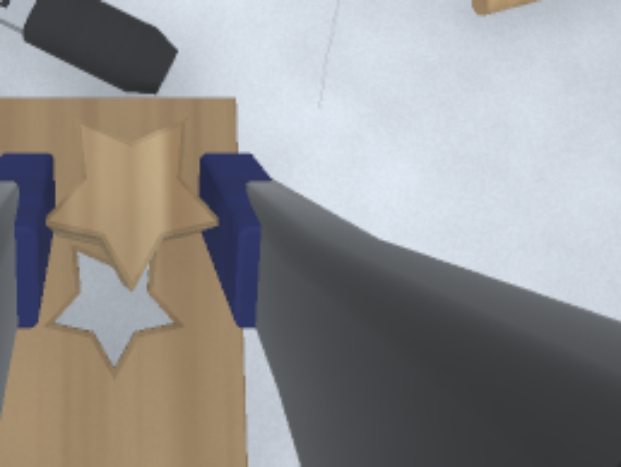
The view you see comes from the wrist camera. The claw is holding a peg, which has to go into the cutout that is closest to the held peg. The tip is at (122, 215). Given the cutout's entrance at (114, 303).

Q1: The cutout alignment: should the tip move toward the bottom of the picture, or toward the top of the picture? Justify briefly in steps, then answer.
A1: Tip at (122, 215), cutout at (114, 303)
Gap along the axis ≈ 12.0 mm
Pushed straight in, it lands at (120, 220)
Its miss has a component of 83.4 px toward the top of the picture
Scale that way ≈ 5.32 px/mm
Offset = 83.4 / 5.32 = 15.7 mm
So: down
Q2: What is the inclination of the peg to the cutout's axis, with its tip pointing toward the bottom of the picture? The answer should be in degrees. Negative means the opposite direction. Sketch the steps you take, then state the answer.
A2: Tip at (122, 215)
30 mm back along its center line: (128, 200)
If it were straight, that would be at (128, 200)
The difference has a component of 0.0 px toward the bottom of the picture
At about 7.42 px/mm, that's 0.0 / 7.42 = 0.0 mm
Its rear end leans asin(0.0 / 30) = 0° that way
So: 0
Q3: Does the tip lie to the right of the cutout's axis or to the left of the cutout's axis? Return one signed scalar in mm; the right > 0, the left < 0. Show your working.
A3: Tip at (122, 215), cutout at (114, 303)
Gap along the axis ≈ 12.0 mm
Pushed straight in, it lands at (120, 220)
Its miss has a component of 6.3 px to the right
Scale that way ≈ 5.26 px/mm
Offset = 6.3 / 5.26 = 1.2 mm
So: 1.2
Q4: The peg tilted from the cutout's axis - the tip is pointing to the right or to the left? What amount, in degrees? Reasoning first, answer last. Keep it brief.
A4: Tip at (122, 215)
30 mm back along its center line: (128, 200)
If it were straight, that would be at (128, 200)
The difference has a component of 0.0 px to the right
At about 7.43 px/mm, that's 0.0 / 7.43 = 0.0 mm
Its rear end leans asin(0.0 / 30) = 0° that way
So: 0 degrees
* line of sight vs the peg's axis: 4 degrees
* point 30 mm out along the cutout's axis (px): (118, 314)
